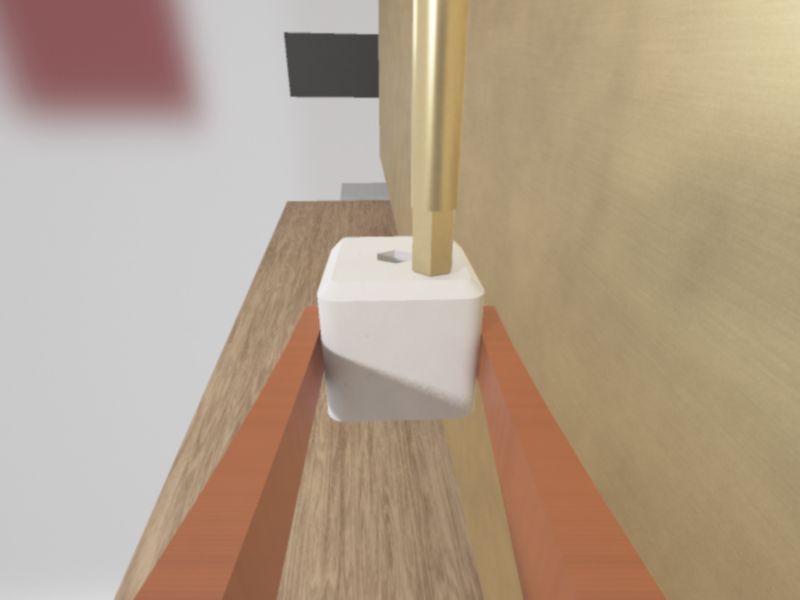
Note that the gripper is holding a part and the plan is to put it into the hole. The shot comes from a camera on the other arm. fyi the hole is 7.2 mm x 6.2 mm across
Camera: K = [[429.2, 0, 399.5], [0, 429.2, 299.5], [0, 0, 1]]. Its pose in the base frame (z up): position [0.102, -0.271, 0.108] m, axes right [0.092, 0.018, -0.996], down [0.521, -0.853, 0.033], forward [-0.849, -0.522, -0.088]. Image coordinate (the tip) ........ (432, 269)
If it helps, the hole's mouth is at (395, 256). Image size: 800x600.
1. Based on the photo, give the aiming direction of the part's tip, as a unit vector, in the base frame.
[0.12, -0.99, -0.01]
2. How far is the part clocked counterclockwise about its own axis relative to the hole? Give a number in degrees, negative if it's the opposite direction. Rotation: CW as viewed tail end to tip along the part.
-12
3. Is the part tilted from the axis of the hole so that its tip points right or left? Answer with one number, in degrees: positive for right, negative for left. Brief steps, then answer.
Tip at (432, 269)
30 mm back along its center line: (439, 49)
If it were straight, that would be at (439, 49)
The difference has a component of 0.0 px left
At about 7.88 px/mm, that's 0.0 / 7.88 = 0.0 mm
Its tail end leans asin(0.0 / 30) = 0° that way
Answer: 0
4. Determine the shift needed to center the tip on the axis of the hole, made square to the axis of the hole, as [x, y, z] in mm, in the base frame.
[-7.4, -0.9, 5.2]
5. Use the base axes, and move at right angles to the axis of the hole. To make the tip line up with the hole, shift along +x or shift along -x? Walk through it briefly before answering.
Move right ≈ -6.1 mm, along [0.12, 0.02, -0.99]
Move farther from the camera ≈ 6.7 mm, along [-0.99, -0.11, -0.12]
x: -6.1 × 0.12 + 6.7 × -0.99 = -7.4 mm
Answer: -x
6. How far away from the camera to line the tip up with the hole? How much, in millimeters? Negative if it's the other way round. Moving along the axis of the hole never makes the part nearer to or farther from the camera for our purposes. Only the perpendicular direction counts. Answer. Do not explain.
6.7
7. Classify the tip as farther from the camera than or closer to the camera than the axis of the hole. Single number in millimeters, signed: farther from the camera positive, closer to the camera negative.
-6.7
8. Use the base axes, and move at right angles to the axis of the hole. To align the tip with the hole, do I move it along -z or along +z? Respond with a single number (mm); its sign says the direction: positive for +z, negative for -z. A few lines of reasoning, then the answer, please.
Move right ≈ -6.1 mm, along [0.12, 0.02, -0.99]
Move farther from the camera ≈ 6.7 mm, along [-0.99, -0.11, -0.12]
z: -6.1 × -0.99 + 6.7 × -0.12 = 5.2 mm
Answer: 5.2
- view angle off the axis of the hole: 71°
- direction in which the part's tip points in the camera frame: [0.00, 0.91, 0.42]
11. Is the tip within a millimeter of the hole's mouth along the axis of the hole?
yes
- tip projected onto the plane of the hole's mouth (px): (432, 270)
